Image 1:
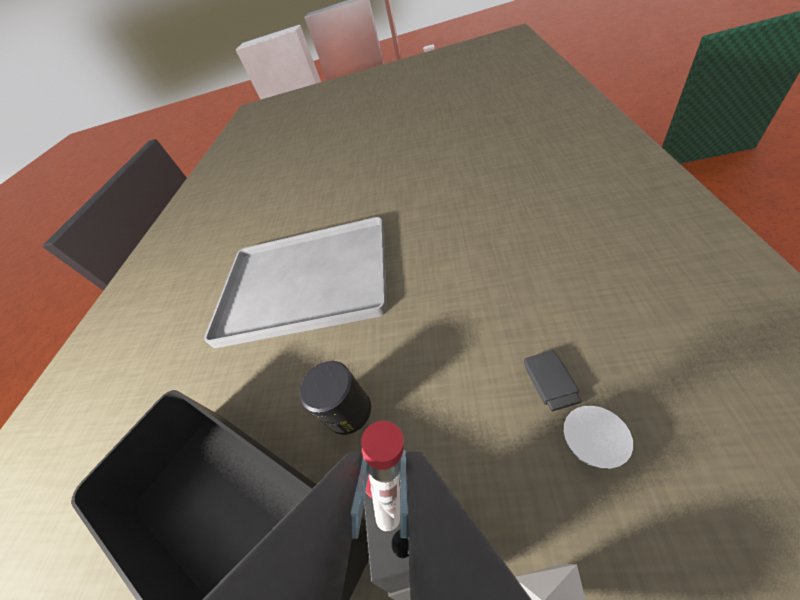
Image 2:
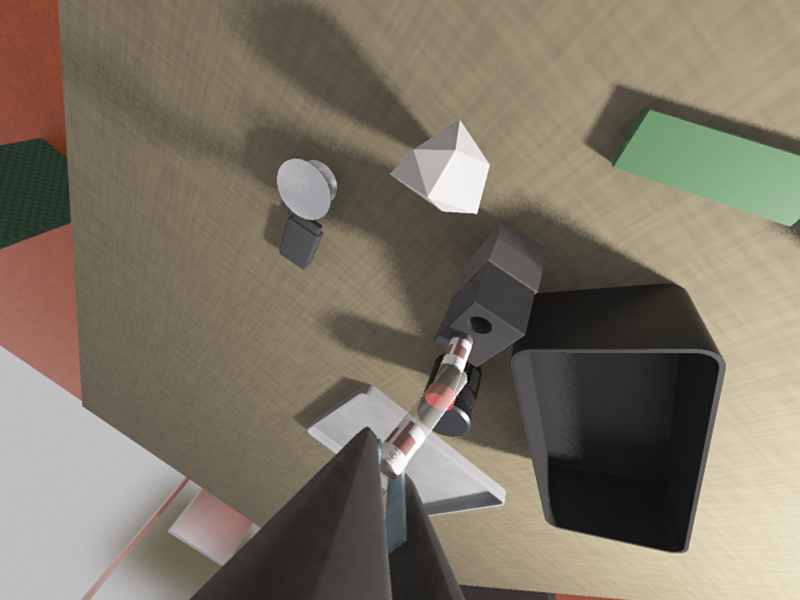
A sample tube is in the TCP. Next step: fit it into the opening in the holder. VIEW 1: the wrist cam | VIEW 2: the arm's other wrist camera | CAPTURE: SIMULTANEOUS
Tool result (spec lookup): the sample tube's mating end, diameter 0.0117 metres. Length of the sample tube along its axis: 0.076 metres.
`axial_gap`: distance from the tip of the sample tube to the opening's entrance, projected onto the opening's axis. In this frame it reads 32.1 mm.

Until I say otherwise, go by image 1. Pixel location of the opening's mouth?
(403, 543)
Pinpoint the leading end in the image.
(388, 517)
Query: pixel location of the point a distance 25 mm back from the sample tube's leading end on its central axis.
(386, 497)
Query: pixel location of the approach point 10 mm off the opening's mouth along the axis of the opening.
(398, 537)
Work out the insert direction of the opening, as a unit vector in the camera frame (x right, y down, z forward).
[0.26, 0.72, 0.64]
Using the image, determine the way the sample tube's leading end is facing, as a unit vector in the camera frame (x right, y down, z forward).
[0.00, 0.76, 0.65]
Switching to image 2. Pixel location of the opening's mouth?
(479, 325)
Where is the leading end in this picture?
(456, 373)
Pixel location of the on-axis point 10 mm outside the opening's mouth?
(474, 339)
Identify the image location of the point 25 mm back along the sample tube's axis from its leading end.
(428, 409)
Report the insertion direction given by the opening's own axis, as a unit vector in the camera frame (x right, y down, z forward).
[0.40, -0.66, 0.64]
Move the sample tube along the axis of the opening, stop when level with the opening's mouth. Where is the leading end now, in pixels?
(474, 326)
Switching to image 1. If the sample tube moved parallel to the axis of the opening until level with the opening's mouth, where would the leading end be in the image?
(405, 535)
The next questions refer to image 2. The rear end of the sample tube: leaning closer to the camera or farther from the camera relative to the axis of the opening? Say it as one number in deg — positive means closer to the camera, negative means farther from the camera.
7
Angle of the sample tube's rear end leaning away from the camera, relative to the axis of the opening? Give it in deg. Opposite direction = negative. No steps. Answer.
-7
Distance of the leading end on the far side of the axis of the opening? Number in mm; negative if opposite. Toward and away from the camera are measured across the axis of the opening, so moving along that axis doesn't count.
2
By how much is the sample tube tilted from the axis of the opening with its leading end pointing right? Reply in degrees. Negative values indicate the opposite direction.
13
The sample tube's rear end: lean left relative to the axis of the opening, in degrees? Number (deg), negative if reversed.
13
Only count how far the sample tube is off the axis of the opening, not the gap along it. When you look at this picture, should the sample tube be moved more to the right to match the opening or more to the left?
right
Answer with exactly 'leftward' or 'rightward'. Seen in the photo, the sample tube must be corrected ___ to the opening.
rightward
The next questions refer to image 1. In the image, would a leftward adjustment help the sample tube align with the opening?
Yes
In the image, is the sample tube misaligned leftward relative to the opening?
No
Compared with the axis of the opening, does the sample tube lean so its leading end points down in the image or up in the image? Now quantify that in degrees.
1 deg down
